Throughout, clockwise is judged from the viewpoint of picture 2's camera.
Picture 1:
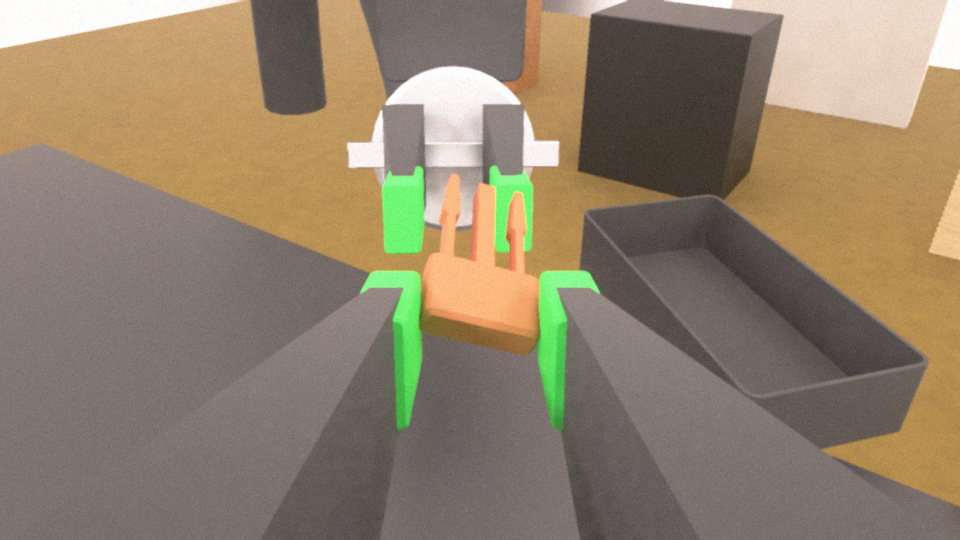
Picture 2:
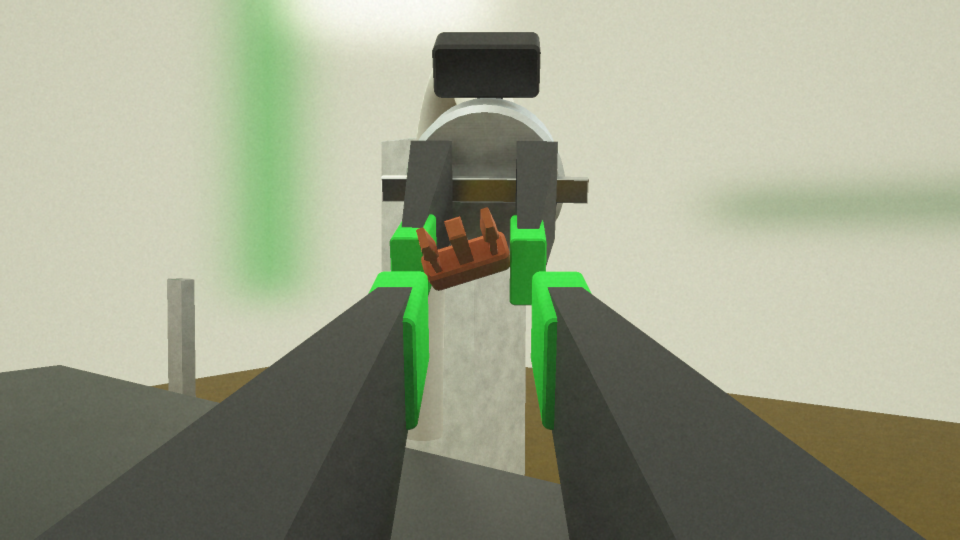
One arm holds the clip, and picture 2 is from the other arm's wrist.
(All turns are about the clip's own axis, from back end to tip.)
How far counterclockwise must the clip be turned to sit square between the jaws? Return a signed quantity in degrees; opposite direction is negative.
-18

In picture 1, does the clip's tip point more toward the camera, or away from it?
Away
